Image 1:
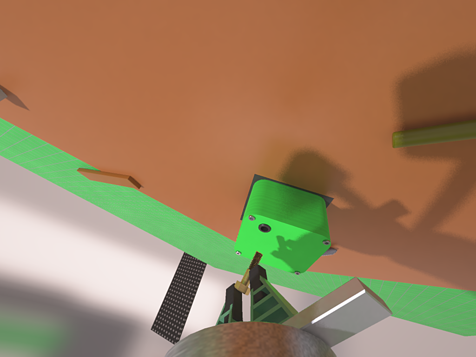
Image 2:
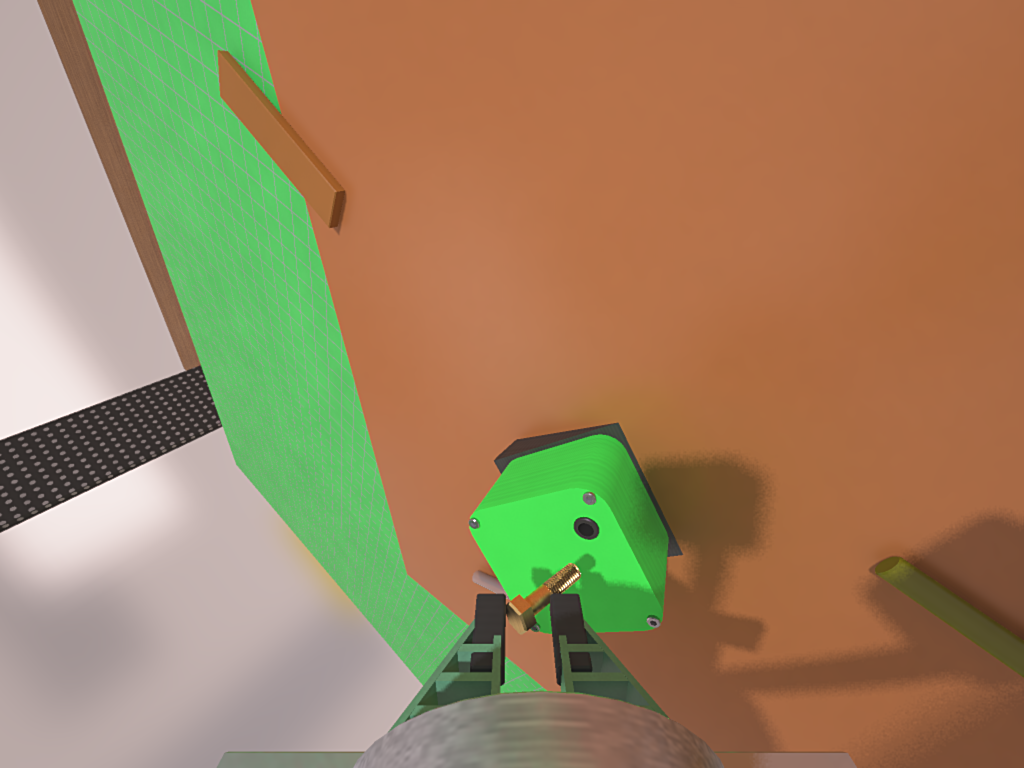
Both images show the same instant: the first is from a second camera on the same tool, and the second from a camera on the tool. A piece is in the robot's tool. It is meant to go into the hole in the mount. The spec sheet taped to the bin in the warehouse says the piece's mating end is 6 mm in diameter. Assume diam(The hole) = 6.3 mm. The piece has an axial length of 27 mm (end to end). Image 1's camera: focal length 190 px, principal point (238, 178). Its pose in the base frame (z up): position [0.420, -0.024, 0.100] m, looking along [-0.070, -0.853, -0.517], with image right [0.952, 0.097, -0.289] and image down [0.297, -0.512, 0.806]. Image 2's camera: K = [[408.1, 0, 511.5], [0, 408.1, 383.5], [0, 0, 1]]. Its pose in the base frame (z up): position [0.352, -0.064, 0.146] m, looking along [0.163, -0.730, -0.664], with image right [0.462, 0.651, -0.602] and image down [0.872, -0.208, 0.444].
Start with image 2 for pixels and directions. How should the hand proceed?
Tilt the piece's back end 26.8° right and 6.1° to the near side, pivoting on its leading end. Shift the piece 0.8 mm left and 1.5 mm to the far side. Then guide it straight in.
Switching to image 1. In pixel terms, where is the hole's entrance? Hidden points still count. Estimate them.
(264, 229)
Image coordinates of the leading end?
(259, 252)
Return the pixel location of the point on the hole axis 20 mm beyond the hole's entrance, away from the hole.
(260, 251)
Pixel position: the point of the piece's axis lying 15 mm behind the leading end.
(249, 273)
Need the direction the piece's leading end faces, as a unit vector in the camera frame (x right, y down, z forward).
[0.50, -0.78, 0.38]
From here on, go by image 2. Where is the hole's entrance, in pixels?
(585, 529)
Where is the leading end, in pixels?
(574, 570)
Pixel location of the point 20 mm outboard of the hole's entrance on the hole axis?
(573, 567)
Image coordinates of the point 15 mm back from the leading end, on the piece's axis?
(543, 595)
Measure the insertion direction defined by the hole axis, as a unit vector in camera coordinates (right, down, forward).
[0.38, -0.36, 0.85]
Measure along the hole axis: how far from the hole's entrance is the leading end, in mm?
22.2 mm
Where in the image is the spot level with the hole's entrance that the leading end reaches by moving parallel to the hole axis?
(588, 527)
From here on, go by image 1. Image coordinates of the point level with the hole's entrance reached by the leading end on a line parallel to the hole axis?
(264, 227)
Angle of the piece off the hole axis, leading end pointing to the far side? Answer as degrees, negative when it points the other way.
-22.4
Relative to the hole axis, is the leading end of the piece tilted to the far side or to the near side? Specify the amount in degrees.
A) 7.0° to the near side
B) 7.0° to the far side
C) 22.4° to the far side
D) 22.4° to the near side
D
